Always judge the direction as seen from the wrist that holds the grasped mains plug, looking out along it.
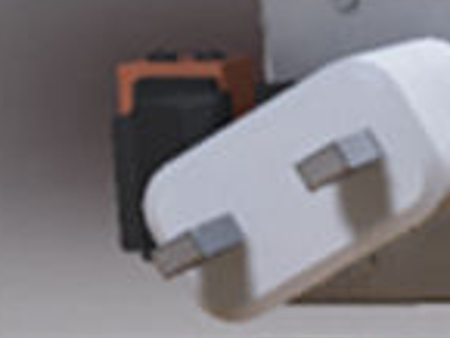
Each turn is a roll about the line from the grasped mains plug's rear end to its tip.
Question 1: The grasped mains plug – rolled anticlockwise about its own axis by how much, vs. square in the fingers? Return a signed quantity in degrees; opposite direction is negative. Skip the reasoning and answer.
-29
